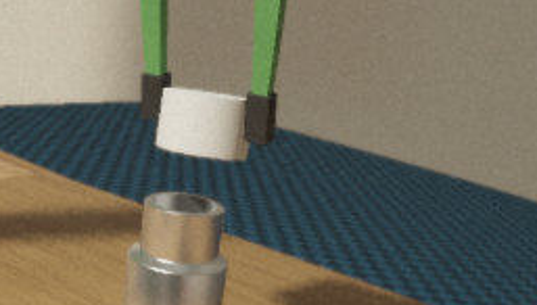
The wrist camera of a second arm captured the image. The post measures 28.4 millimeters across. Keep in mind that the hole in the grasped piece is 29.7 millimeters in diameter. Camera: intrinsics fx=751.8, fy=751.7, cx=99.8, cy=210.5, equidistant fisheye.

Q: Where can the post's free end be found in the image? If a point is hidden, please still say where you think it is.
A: (185, 203)
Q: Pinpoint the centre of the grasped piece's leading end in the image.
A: (201, 151)
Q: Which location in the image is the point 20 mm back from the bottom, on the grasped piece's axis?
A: (209, 94)
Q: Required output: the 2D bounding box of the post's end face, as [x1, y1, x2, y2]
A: [146, 192, 222, 214]
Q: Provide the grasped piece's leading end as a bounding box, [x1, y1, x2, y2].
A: [156, 142, 246, 160]
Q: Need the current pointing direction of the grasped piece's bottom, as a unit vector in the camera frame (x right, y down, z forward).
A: [-0.13, 0.97, 0.21]
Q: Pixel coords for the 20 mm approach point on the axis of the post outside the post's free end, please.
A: (191, 147)
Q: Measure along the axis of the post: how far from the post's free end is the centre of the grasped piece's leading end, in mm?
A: 18.1 mm
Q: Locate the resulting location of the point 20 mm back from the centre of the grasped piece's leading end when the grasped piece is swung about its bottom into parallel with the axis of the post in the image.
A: (208, 95)
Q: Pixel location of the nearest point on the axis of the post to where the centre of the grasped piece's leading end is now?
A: (191, 152)
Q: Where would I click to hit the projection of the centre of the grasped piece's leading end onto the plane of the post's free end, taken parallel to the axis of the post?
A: (195, 200)
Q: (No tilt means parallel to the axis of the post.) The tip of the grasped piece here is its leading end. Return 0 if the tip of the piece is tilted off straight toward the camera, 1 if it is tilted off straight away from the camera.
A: 0
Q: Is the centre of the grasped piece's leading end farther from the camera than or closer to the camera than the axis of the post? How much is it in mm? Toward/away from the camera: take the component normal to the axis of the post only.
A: Unclear from this view: somewhere between 5.0 mm closer and 7.0 mm farther. I'd look again from closer, or from another side.
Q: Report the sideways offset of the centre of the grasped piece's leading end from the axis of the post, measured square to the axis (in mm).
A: 6.0 mm
